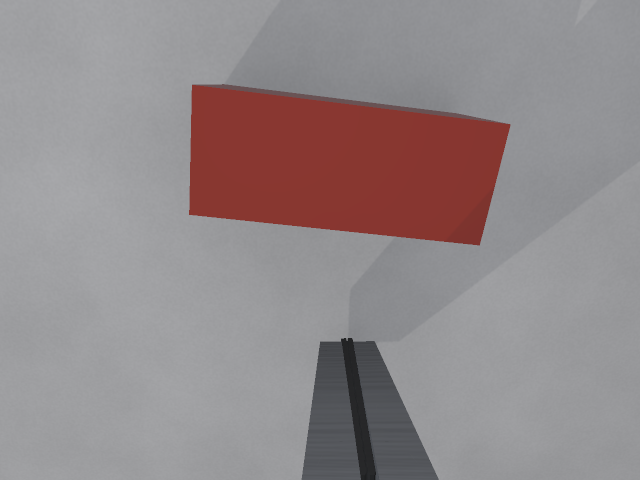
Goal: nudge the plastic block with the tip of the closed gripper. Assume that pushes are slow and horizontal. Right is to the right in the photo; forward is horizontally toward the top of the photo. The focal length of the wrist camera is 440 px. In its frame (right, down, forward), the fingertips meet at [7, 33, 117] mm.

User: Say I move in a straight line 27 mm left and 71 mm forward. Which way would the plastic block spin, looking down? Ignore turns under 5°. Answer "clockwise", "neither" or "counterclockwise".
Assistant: clockwise
